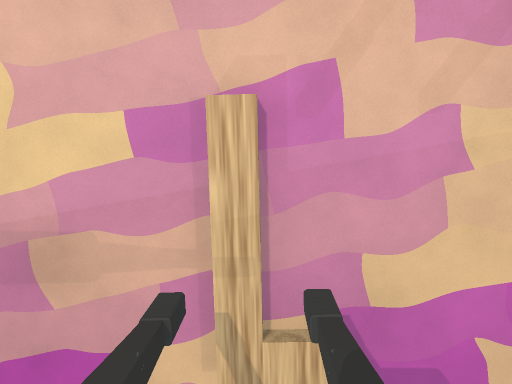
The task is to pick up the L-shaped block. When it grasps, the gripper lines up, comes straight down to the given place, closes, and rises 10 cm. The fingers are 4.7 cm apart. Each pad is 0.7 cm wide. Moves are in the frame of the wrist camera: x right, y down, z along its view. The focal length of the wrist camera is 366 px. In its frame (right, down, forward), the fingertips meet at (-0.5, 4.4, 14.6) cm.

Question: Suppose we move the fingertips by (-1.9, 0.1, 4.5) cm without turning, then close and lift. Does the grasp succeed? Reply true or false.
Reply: false

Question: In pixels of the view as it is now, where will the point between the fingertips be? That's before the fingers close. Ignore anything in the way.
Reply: (210, 278)

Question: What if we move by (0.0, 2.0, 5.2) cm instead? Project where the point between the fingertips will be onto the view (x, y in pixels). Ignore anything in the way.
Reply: (247, 311)

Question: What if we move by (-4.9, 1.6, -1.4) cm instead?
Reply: (106, 359)

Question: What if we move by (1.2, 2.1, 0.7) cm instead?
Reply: (272, 347)

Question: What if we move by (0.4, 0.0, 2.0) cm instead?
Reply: (253, 288)

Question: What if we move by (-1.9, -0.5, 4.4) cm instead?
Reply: (210, 267)
